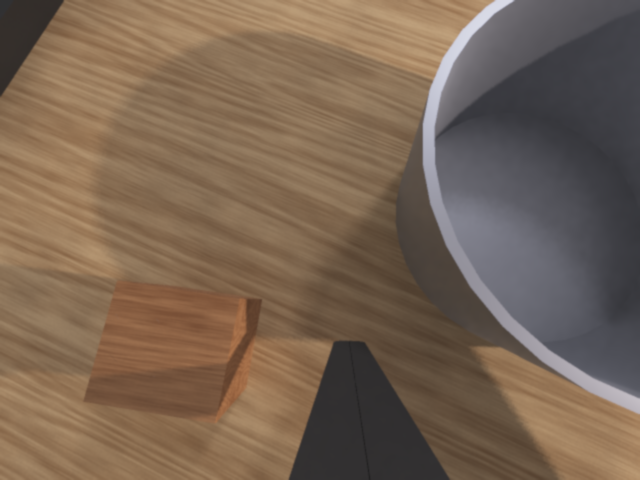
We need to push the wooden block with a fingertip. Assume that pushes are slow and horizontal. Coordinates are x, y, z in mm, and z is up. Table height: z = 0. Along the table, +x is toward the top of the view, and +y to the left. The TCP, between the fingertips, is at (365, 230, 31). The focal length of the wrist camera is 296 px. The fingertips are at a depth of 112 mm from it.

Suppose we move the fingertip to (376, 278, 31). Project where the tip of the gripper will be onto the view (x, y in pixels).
(222, 315)

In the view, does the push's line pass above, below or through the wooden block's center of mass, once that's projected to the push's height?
Above it

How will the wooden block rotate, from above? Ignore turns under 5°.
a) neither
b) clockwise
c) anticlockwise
c
